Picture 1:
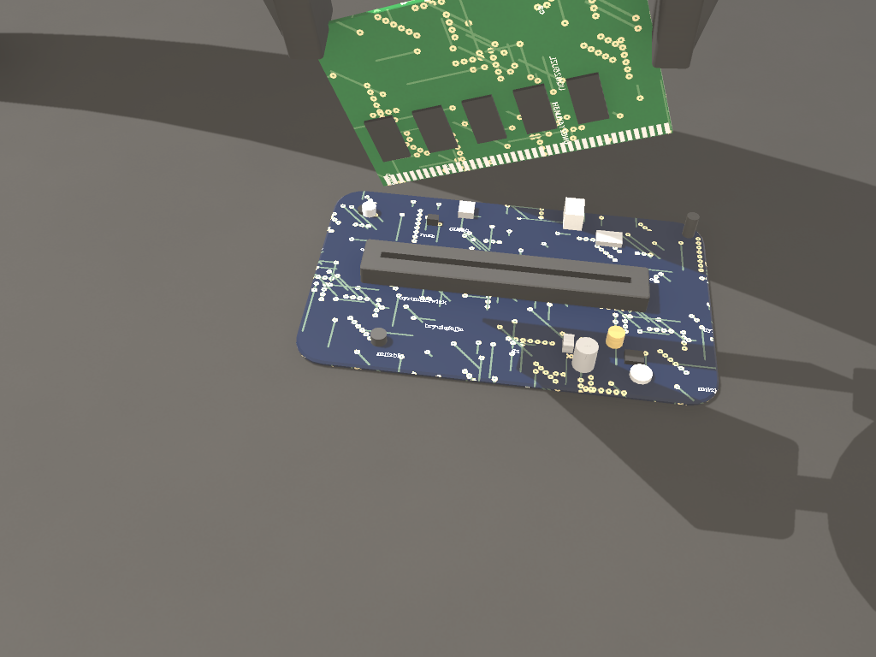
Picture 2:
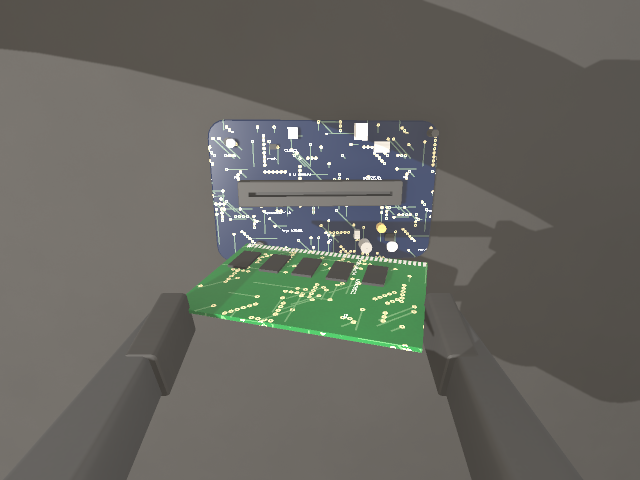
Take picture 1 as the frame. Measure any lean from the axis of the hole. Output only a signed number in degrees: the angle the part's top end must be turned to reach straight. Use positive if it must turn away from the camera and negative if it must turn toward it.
6

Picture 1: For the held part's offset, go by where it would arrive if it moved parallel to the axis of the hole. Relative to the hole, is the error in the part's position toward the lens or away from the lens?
Toward the lens

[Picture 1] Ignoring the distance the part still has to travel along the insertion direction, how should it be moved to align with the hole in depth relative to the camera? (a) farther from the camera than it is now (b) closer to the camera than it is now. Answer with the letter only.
a

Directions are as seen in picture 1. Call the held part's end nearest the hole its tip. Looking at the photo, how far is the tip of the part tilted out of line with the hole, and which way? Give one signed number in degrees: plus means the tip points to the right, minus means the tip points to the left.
20°

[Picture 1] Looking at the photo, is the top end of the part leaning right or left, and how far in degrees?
Left, 20°

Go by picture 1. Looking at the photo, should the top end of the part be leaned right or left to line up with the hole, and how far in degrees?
Right, 20°
